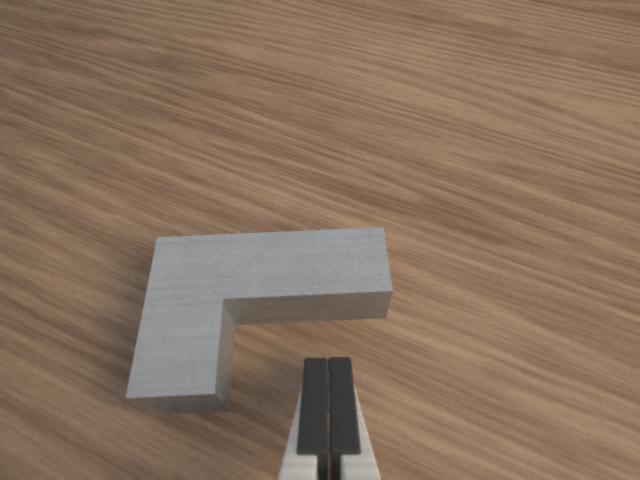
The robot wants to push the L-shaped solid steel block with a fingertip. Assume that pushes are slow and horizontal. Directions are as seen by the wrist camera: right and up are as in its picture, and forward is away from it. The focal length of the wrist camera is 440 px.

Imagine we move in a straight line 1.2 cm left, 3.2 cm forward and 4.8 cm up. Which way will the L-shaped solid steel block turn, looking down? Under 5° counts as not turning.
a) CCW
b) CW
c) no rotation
a
